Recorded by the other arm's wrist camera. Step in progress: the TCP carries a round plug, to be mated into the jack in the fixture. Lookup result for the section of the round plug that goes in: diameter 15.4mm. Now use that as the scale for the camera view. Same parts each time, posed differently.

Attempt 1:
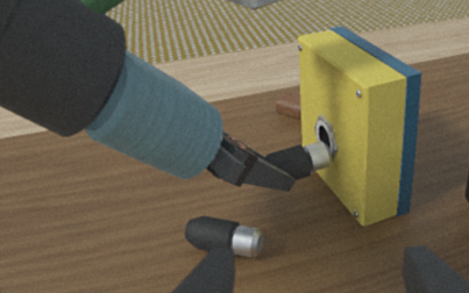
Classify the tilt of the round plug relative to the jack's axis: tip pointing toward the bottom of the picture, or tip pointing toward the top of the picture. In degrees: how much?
2° up
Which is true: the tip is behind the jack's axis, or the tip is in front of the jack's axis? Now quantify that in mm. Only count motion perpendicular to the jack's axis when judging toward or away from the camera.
2.9 mm in front
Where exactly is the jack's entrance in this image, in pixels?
[324, 138]
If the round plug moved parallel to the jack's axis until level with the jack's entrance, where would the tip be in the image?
[330, 152]
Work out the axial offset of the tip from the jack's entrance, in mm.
1.3

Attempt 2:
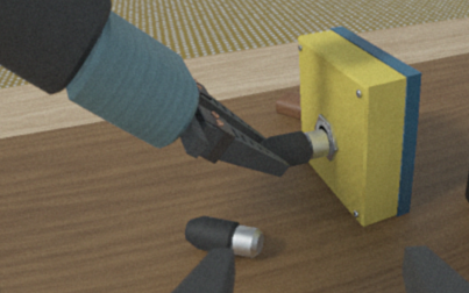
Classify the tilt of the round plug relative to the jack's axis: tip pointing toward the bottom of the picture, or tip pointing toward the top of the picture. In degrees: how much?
3° down
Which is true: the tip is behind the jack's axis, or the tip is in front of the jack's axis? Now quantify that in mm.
3.4 mm in front
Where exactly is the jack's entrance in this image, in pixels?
[324, 138]
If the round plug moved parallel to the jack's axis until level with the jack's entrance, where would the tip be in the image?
[327, 141]
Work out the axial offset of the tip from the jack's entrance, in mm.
0.5

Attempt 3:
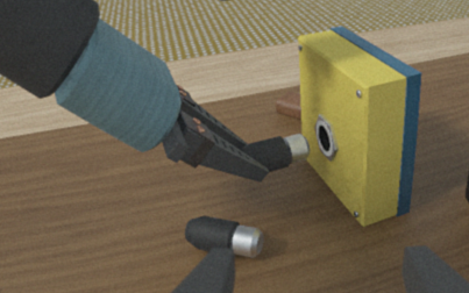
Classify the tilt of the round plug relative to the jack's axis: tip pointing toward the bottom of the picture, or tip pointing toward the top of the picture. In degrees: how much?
0°
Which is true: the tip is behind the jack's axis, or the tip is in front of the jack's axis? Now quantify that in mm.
7.6 mm behind
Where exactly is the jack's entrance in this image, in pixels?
[324, 138]
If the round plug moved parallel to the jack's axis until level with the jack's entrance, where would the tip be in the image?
[320, 141]
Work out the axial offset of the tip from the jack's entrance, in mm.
8.9

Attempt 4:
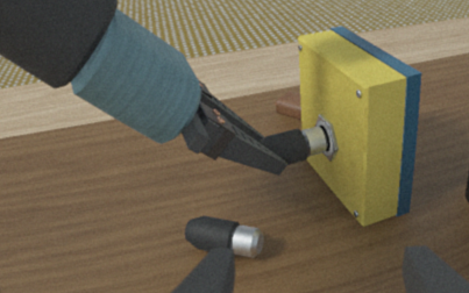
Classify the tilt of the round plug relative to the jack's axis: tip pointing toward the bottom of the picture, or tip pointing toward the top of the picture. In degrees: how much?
0°
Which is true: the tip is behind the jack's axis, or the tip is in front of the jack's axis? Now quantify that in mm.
0.0 mm
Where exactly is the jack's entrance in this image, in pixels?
[324, 138]
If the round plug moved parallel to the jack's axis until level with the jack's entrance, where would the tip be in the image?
[324, 138]
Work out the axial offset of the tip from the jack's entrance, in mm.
0.2

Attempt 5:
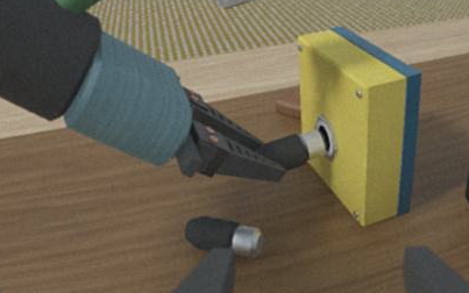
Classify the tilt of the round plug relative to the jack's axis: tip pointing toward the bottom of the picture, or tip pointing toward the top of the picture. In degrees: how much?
4° up
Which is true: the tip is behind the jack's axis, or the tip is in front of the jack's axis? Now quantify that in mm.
1.0 mm behind
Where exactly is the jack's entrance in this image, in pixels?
[324, 138]
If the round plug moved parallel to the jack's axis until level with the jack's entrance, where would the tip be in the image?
[324, 140]
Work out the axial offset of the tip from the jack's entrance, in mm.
0.8

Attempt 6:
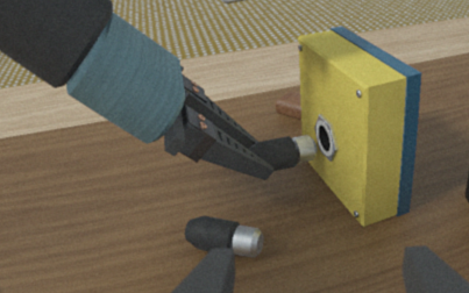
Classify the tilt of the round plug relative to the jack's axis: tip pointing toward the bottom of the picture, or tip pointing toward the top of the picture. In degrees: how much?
3° down
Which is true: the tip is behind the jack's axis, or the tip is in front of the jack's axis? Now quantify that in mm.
14.7 mm behind
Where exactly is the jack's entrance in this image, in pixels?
[324, 138]
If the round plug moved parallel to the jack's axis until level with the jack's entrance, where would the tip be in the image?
[316, 145]
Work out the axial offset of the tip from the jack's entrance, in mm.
2.6

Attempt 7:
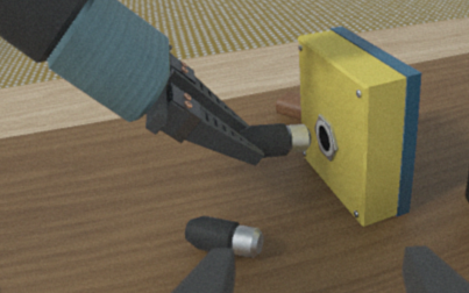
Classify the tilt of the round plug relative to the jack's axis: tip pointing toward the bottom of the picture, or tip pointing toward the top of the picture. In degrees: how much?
9° down
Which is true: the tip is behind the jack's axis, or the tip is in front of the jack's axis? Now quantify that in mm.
2.8 mm behind
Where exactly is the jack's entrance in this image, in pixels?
[324, 138]
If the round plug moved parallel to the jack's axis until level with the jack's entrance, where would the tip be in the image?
[321, 133]
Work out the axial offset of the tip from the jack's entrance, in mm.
8.5

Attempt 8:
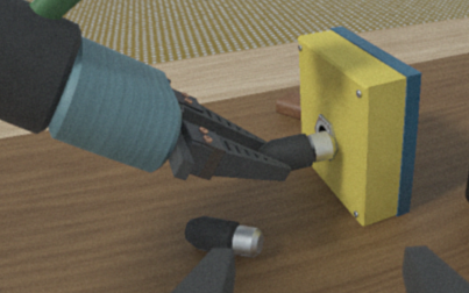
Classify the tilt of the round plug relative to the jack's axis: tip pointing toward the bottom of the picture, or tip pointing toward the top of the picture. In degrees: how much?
2° down
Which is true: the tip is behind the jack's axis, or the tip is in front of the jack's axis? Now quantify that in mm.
12.8 mm in front
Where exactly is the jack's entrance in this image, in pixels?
[324, 138]
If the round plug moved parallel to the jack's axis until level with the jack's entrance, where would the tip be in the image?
[334, 143]
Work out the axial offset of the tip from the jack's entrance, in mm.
1.7
